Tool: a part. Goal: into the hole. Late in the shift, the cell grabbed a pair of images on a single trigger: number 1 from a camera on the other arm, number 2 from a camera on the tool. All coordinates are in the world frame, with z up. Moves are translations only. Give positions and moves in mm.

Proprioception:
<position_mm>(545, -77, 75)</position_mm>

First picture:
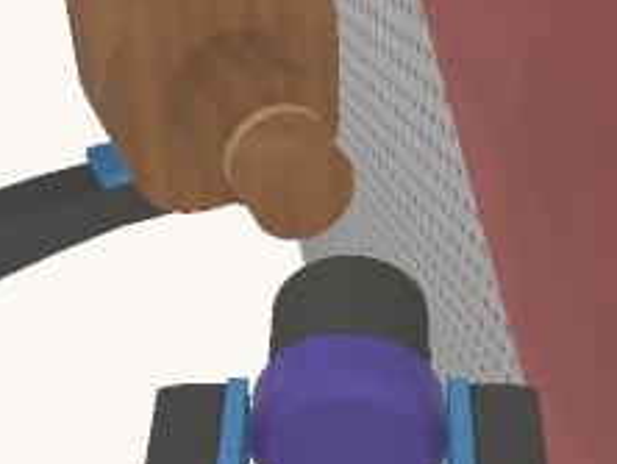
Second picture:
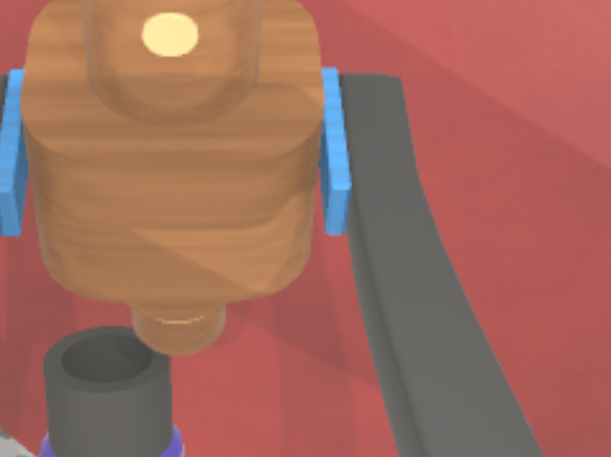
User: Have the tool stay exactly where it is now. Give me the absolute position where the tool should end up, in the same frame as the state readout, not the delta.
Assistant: (545, -77, 75)
